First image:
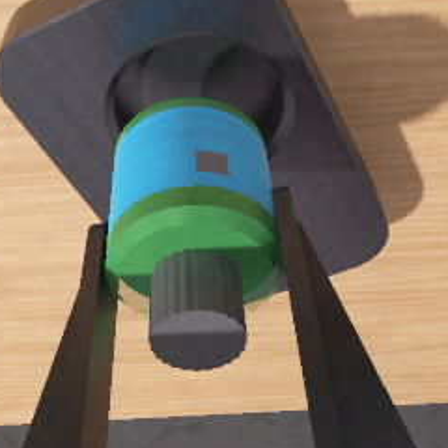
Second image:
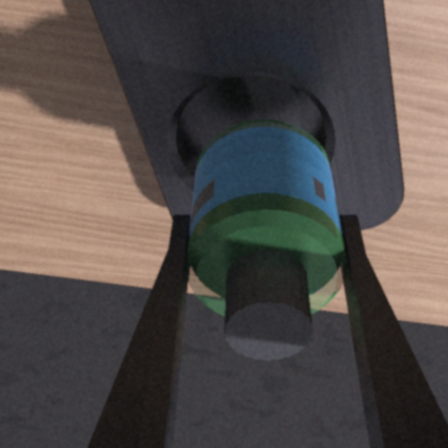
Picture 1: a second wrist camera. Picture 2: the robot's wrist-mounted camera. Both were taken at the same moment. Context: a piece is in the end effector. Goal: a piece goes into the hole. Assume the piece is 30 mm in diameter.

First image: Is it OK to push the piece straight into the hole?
Yes. It's lined up and straight, so push it straight in.
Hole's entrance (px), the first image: (199, 114)
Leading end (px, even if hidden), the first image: (190, 152)
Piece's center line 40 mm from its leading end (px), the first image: (196, 314)
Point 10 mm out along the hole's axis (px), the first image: (201, 144)
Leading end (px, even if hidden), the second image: (262, 169)
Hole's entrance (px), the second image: (251, 145)
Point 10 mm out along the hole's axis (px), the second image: (251, 171)
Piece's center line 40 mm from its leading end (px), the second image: (267, 308)
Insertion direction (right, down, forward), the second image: [0.00, -0.55, 0.83]
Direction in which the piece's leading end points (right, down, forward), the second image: [0.00, -0.55, 0.83]
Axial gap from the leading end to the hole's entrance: 10.6 mm
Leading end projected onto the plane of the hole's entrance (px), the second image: (261, 143)
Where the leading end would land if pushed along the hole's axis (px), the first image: (188, 120)
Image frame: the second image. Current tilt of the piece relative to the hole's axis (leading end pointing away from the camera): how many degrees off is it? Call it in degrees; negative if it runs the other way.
0
